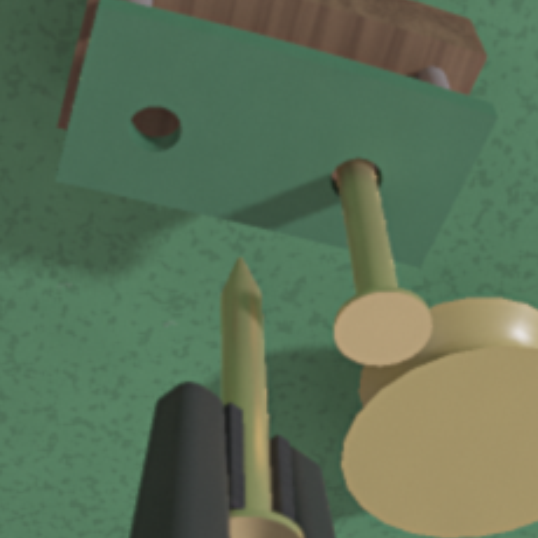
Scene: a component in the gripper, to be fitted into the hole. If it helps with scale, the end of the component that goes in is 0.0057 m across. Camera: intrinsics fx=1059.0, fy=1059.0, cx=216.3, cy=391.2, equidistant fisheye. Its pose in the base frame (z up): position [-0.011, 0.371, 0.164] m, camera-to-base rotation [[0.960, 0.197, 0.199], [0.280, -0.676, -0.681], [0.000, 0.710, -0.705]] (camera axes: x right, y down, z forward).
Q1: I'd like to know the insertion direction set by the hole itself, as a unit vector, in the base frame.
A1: [0.00, 0.00, -1.00]
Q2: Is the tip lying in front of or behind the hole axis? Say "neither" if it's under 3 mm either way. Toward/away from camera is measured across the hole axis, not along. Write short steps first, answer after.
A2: Tip at (239, 259), hole at (155, 129)
Gap along the axis ≈ 12.6 mm
Pushed straight in, it lands at (238, 208)
Its miss has a component of 77.0 px away from the viewer
Scale that way ≈ 5.6 px/mm
Offset = 77.0 / 5.6 = 13.8 mm
Answer: Behind
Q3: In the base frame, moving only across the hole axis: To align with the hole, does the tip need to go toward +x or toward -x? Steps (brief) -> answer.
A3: Move to the right ≈ -12.7 mm, along [0.97, 0.25, 0.00]
Move away from the viewer ≈ -13.8 mm, along [0.25, -0.97, 0.00]
x: -12.7 × 0.97 + -13.8 × 0.25 = -15.8 mm
Answer: -x
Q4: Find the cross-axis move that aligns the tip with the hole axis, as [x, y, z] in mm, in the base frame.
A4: [-15.7, 10.2, 0.0]
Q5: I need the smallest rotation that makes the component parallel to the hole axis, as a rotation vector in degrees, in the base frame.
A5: [0, 0, 0]
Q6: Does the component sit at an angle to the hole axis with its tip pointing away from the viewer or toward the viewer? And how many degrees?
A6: 0°
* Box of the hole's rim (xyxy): [128, 106, 181, 151]
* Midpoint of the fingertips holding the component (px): (241, 433)
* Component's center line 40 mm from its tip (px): (245, 472)
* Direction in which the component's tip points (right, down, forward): [0.00, -0.71, 0.70]
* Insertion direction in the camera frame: [0.00, -0.71, 0.70]
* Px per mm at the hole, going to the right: 6.9
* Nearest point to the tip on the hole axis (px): (150, 177)
